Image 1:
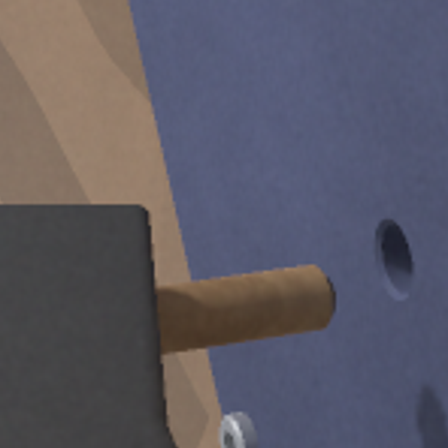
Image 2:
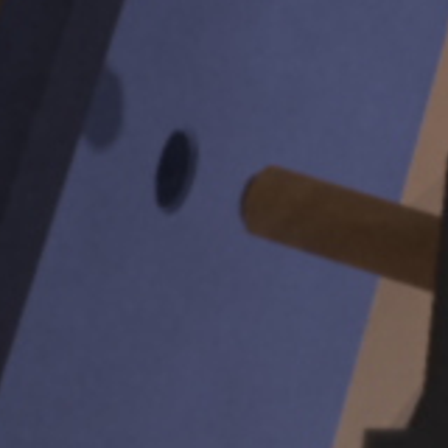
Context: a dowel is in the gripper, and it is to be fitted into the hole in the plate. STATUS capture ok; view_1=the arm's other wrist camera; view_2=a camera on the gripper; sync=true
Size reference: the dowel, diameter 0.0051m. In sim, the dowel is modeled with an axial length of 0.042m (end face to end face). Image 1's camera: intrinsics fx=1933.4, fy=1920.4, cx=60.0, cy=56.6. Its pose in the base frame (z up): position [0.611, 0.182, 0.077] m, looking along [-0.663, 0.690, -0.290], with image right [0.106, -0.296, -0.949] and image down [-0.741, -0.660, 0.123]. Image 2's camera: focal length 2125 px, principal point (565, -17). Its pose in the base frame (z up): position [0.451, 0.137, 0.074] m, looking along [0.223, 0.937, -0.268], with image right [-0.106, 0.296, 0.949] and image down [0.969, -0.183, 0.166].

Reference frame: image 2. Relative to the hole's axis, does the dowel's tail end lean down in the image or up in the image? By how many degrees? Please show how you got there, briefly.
Tip at (250, 196)
10 mm back along its center line: (381, 237)
If it were straight, that would be at (384, 224)
The difference has a component of 13.0 px down in the image
At about 14.88 px/mm, that's 13.0 / 14.88 = 0.9 mm
Its tail end leans asin(0.9 / 10) = 5° that way, so its tip points up in the image
Final answer: down, 5°
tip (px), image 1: (325, 296)
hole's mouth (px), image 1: (393, 259)
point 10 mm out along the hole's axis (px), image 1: (276, 279)
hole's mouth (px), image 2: (177, 169)
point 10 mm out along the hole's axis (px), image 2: (306, 196)
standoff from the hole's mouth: 6.8 mm
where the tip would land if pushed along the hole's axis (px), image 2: (161, 177)
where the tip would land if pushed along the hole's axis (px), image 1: (405, 282)
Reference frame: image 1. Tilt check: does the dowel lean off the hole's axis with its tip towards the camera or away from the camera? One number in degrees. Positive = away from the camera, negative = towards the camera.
5
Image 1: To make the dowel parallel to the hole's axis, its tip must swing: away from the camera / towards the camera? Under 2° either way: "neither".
towards
